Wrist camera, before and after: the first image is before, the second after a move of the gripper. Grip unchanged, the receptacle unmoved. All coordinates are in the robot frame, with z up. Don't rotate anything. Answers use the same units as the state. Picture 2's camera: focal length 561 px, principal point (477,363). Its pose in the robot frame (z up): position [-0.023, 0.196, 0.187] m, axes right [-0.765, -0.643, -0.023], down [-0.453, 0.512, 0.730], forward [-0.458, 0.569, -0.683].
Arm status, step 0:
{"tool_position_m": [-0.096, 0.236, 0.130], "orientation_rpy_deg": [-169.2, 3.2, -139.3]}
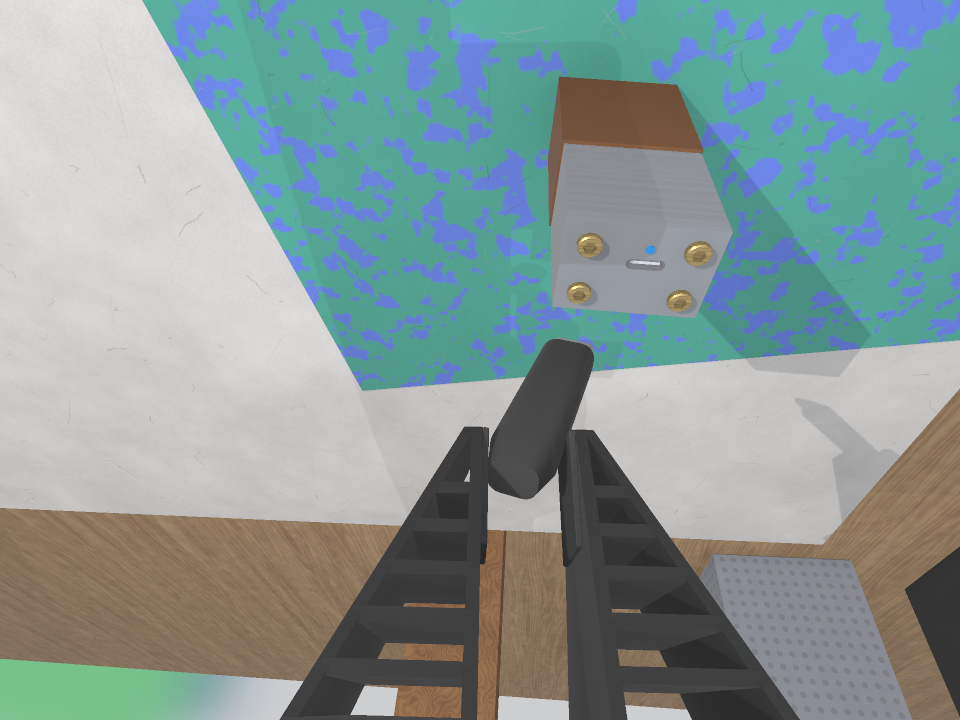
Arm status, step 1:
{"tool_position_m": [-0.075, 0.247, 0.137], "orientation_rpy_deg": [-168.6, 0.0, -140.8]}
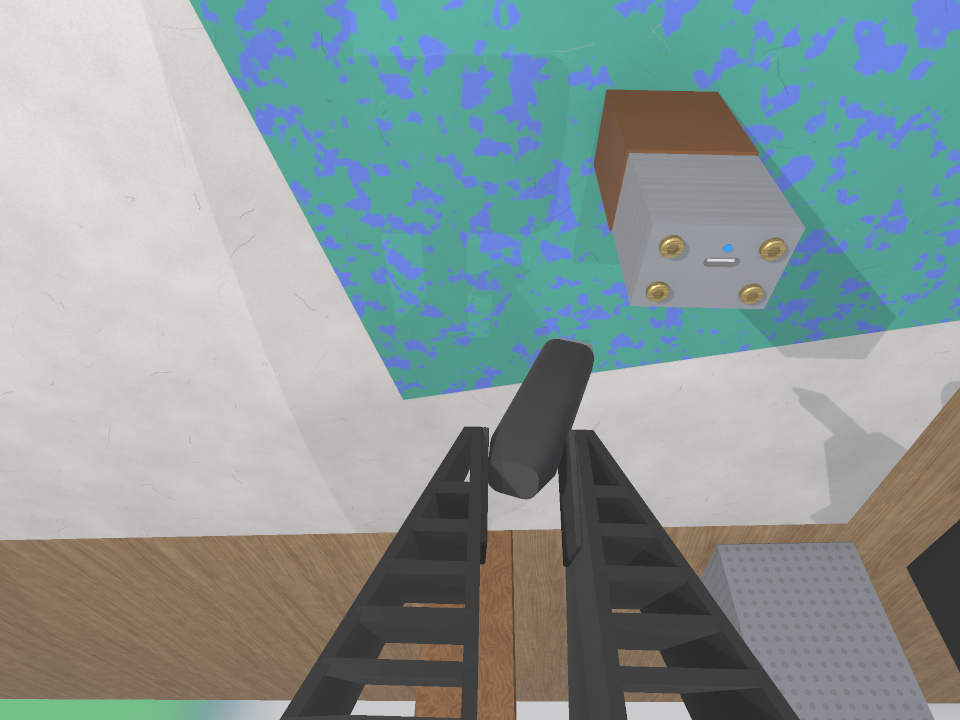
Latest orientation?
[-168.6, 0.0, -140.8]
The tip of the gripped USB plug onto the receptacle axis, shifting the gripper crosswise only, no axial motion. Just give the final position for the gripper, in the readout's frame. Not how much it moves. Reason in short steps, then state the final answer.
Now at [-0.075, 0.247, 0.137]
Move by [-0.026, -0.027, 0.000]
x: -0.075 - 0.026 = -0.101
y: 0.247 - 0.027 = 0.220
z: 0.137 + 0.000 = 0.137
Answer: [-0.101, 0.220, 0.137]
